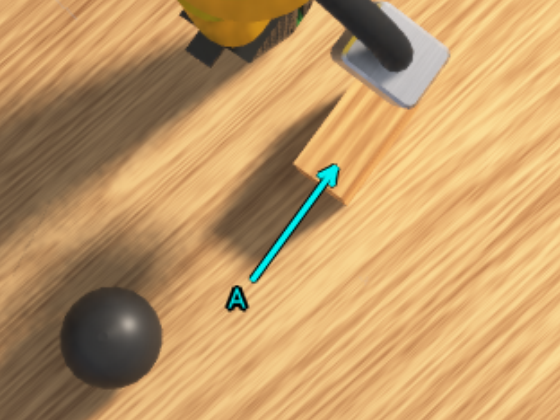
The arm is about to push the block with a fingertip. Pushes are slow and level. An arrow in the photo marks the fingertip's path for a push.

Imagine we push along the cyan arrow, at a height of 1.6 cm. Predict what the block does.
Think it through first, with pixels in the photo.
The push goes from (253, 279) to (334, 168).
In the photo, it goes mostly up.
The center of mass is at (357, 135).
The push's line passes through the center of mass.
Pushing up, through the center of mass, slides it with almost no turn.
Answer: It slides along with almost no turn.
